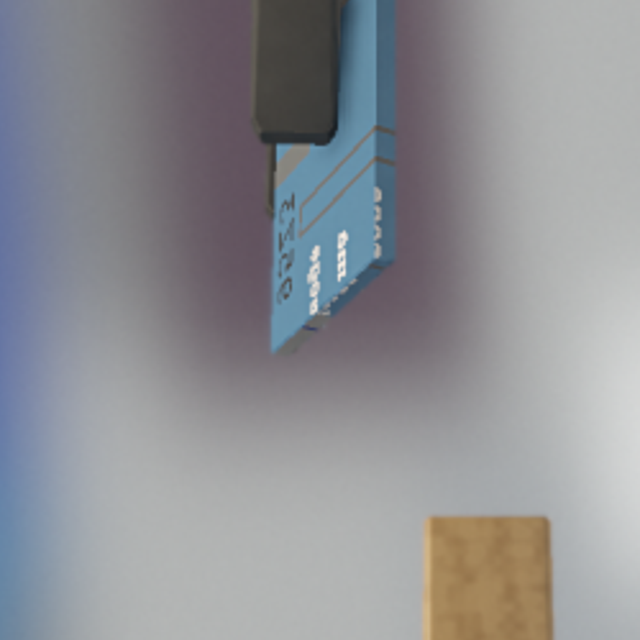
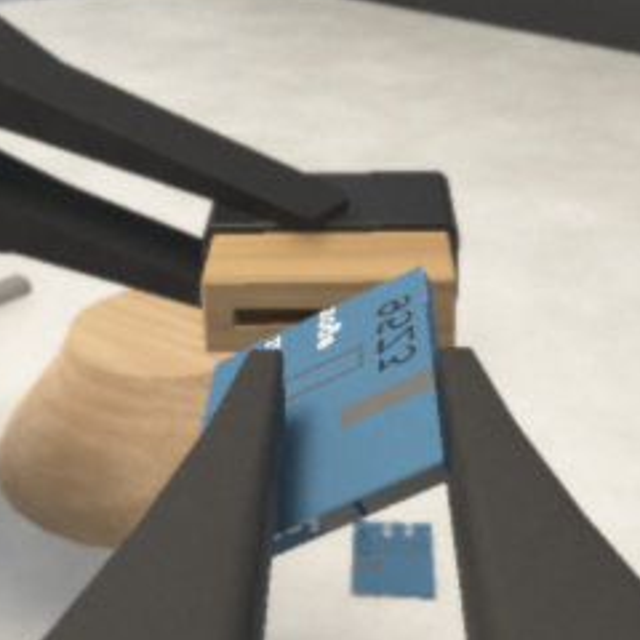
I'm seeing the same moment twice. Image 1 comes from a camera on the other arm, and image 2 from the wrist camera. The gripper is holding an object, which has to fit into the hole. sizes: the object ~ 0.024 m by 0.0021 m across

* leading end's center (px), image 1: (329, 310)
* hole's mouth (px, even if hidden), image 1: (481, 572)
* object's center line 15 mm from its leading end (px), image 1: (331, 175)
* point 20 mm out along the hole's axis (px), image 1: (479, 377)
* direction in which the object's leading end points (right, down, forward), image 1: [0.03, 0.95, -0.31]
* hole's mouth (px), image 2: (329, 317)
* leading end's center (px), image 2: (321, 322)
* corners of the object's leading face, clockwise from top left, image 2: (215, 362), (420, 264), (430, 280), (225, 378)
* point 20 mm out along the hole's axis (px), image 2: (325, 405)
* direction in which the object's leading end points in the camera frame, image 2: [0.02, -0.37, 0.93]
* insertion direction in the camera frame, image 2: [0.02, -0.37, 0.93]
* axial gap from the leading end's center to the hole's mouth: 27.0 mm
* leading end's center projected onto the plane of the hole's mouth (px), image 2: (326, 213)
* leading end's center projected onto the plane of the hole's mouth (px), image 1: (324, 572)
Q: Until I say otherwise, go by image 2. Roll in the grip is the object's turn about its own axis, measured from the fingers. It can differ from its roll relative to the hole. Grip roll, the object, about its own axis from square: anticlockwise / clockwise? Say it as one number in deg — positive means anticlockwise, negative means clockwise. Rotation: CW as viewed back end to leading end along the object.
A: 28
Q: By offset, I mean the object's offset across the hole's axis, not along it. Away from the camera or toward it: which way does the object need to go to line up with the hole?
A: away
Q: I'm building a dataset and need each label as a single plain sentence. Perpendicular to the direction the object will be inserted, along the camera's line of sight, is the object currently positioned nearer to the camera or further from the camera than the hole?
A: It is positioned nearer to the camera.
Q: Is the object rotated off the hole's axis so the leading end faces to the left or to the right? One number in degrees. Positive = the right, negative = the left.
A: 0
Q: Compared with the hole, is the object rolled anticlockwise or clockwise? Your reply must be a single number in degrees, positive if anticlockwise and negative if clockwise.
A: 28
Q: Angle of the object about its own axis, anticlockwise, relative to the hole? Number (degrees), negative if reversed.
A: 28
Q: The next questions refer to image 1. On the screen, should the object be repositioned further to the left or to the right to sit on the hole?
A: It should be repositioned further to the right.
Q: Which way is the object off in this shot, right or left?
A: It's off to the left.
